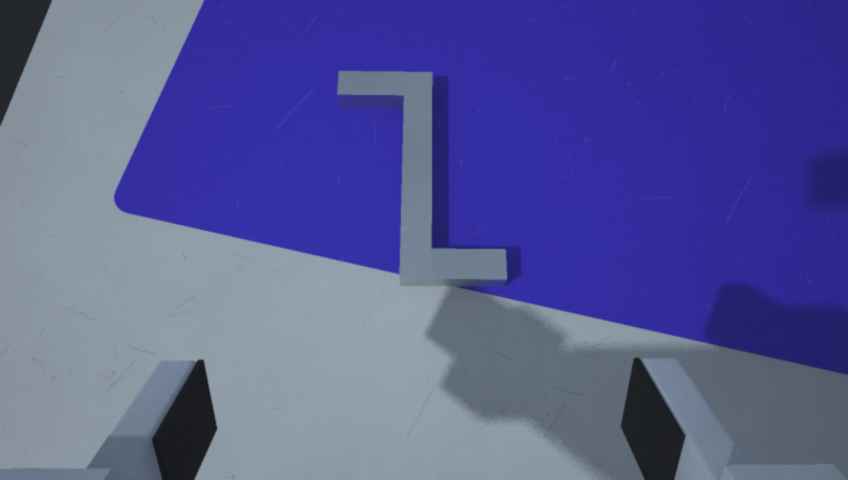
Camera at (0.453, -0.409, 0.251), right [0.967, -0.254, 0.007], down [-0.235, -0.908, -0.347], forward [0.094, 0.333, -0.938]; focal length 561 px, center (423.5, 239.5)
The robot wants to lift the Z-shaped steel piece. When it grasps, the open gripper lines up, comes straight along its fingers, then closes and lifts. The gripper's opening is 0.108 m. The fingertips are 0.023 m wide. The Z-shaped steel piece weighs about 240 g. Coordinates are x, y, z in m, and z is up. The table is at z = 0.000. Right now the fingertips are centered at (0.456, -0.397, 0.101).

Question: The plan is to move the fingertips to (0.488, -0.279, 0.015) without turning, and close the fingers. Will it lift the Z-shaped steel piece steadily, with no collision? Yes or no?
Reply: Yes

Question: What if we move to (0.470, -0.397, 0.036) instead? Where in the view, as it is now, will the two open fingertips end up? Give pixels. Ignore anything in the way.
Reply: (310, 400) and (601, 398)

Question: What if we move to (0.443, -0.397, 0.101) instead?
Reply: (159, 408) and (578, 406)

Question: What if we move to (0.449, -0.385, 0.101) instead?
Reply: (179, 357) and (585, 355)

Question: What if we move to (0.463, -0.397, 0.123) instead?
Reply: (210, 377) and (691, 374)

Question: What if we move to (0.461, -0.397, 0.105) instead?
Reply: (223, 388) and (650, 386)

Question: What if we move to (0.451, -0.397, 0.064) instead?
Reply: (236, 408) and (573, 406)

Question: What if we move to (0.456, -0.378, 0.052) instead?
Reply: (252, 354) and (559, 352)

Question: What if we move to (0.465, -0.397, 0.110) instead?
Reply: (235, 381) and (675, 379)
